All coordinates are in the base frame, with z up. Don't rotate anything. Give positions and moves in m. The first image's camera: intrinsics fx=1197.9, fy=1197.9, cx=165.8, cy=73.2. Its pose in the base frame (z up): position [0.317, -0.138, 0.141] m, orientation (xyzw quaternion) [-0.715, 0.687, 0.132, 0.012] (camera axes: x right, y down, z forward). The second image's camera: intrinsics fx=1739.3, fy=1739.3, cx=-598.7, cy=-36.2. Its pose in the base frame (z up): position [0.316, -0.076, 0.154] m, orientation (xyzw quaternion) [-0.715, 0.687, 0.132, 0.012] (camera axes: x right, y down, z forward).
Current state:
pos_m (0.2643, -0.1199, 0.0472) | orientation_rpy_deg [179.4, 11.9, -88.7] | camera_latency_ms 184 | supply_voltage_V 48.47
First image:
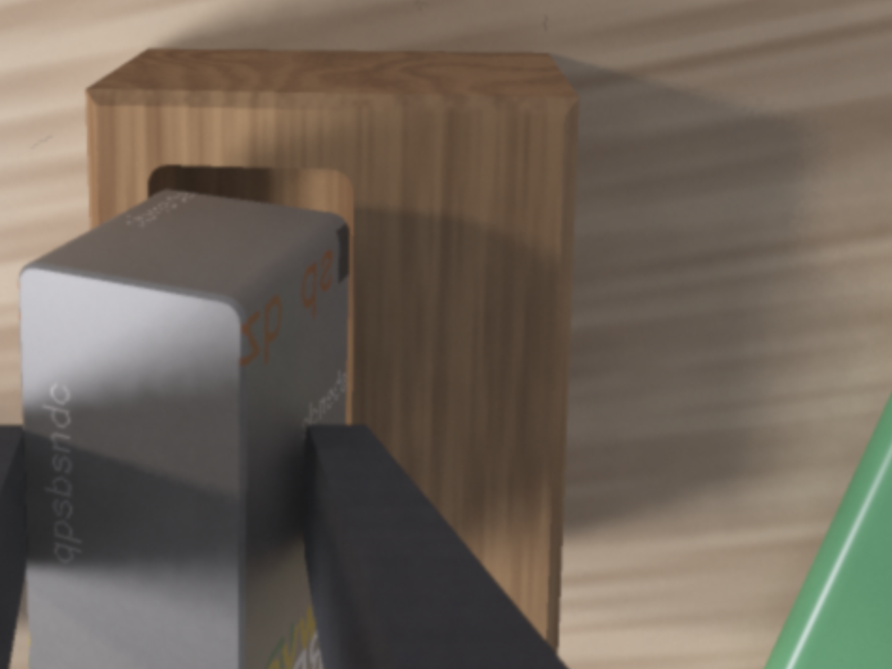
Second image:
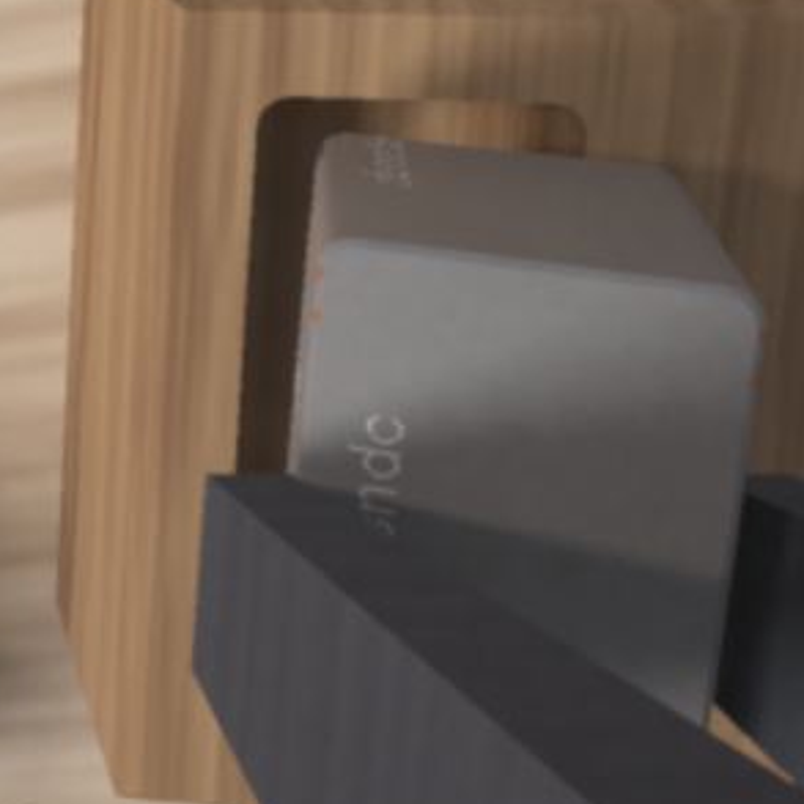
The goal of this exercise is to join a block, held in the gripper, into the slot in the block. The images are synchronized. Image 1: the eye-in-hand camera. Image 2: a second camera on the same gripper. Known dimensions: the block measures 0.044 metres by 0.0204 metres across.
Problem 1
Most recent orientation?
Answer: [179.4, 11.9, -88.7]

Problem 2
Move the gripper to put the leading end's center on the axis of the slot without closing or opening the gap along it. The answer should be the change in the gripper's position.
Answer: (0.0004, 0.0010, 0.0000)
